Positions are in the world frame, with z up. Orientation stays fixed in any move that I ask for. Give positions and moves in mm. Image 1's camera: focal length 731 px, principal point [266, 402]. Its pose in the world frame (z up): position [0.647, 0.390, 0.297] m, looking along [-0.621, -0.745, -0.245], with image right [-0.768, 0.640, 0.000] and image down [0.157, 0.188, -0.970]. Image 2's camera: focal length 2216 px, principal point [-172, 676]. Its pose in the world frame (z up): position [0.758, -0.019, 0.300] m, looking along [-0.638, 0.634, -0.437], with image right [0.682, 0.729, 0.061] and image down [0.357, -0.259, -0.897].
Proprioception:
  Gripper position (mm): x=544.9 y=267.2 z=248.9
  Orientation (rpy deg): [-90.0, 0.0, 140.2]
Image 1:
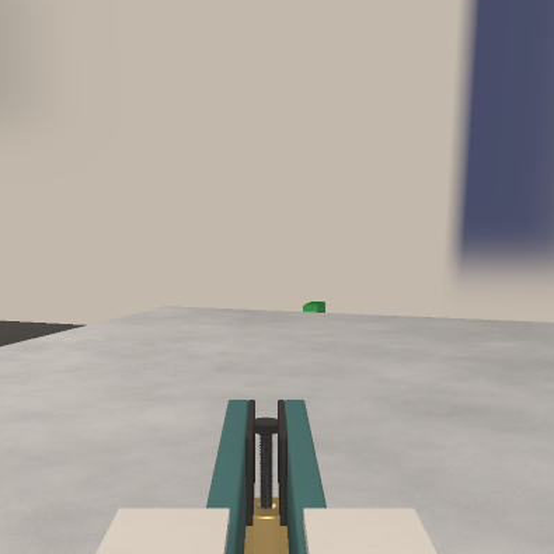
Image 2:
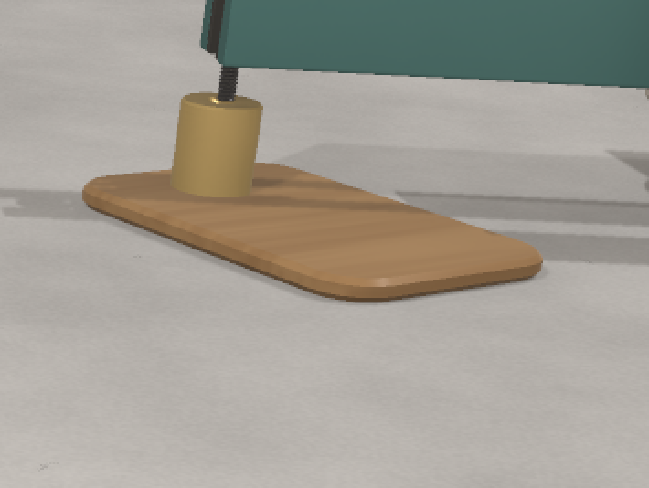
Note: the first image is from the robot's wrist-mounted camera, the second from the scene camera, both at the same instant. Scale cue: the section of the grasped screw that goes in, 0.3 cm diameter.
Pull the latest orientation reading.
[-90.0, 0.0, 140.2]

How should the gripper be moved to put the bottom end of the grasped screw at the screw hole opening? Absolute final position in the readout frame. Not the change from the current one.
x=544.5 y=266.9 z=248.8

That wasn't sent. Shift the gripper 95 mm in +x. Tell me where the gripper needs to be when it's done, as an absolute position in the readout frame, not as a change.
x=639.9 y=267.2 z=248.9
